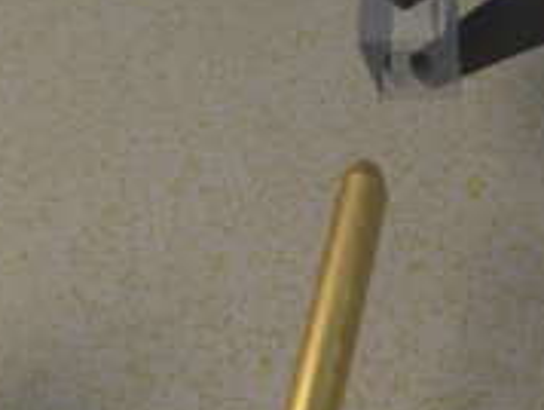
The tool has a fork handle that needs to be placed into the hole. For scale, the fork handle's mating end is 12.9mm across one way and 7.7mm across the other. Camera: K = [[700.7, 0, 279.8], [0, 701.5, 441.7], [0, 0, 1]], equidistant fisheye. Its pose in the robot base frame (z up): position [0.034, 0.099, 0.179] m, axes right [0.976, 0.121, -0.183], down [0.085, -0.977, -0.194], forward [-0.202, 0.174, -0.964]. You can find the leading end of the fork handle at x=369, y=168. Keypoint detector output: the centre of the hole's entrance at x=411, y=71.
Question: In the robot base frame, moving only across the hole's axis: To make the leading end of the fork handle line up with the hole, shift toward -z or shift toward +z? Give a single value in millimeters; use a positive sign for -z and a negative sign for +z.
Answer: -2.6
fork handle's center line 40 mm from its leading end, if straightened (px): x=352, y=377
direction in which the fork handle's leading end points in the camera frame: [0.23, -0.97, 0.00]
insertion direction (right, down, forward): [0.10, -0.99, 0.06]
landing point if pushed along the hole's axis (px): x=374, y=77

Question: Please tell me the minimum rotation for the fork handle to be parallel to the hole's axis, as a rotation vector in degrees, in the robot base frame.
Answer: [-1, -1, 8]

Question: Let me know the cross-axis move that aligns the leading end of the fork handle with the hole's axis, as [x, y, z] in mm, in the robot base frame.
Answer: [7.3, -0.3, 2.6]

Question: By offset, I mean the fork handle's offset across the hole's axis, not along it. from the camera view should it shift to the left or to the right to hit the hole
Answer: to the right

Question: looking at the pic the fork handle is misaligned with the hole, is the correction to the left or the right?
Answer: to the right

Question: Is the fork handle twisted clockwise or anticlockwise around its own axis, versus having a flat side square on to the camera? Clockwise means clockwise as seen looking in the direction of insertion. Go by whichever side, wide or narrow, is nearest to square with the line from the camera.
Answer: anticlockwise

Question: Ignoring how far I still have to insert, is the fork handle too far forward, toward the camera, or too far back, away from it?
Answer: It's too far back.

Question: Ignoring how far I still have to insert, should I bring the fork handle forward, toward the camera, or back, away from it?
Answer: I should bring it forward.

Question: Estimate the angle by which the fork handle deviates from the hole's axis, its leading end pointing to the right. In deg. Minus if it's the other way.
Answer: +8.0

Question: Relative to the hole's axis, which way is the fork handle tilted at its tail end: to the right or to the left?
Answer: left
